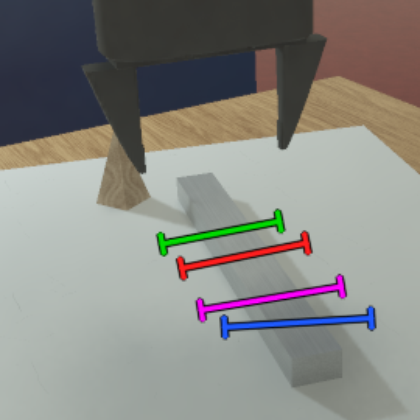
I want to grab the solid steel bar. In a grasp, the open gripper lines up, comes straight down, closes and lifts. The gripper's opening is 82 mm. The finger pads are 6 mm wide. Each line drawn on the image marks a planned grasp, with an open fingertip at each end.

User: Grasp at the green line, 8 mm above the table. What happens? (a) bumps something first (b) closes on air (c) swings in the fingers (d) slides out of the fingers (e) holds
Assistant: c
